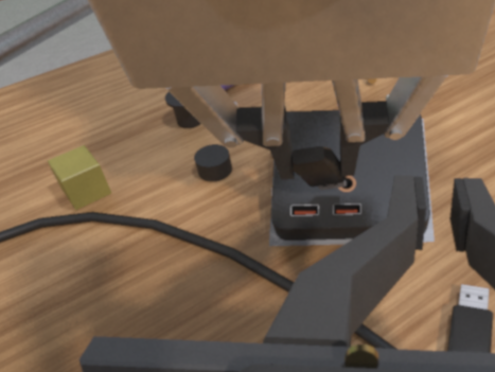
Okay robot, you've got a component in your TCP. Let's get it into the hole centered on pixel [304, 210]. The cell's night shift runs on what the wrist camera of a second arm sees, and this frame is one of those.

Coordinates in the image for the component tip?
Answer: (333, 183)

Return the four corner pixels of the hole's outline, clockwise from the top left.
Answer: (291, 205), (318, 205), (317, 214), (291, 215)

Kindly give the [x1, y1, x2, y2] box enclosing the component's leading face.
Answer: [319, 177, 346, 190]

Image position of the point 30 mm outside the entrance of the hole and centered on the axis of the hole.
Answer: (297, 179)

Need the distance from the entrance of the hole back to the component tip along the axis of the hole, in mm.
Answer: 11

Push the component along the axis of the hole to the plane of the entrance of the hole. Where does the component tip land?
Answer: (334, 194)

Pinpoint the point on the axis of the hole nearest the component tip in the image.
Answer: (302, 199)

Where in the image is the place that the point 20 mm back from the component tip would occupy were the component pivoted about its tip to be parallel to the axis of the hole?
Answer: (330, 161)

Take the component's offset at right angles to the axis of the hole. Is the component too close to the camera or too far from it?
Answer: Too far

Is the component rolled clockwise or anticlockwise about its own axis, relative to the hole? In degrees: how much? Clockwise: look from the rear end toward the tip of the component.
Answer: 3° anticlockwise

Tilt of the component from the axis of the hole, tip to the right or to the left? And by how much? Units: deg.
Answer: 12° right

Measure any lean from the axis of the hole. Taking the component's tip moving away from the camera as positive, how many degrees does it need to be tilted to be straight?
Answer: -11°

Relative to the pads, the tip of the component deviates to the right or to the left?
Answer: Right

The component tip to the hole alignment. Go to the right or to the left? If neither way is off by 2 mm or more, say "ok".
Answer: Left

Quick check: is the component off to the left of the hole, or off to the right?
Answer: It's off to the right.

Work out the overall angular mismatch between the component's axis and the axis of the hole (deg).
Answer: 16
